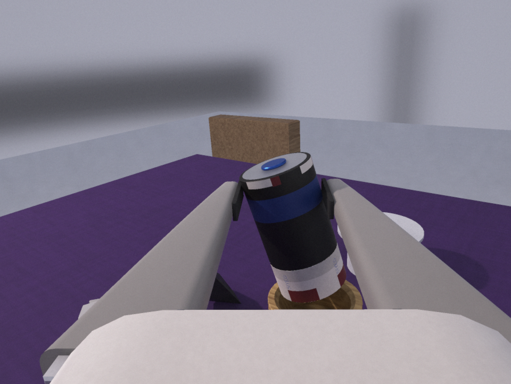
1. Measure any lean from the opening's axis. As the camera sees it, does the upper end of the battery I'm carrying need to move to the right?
Yes

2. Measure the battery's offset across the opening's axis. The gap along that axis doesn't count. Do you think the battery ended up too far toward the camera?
No

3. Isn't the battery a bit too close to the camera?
No

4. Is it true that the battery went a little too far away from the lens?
Yes
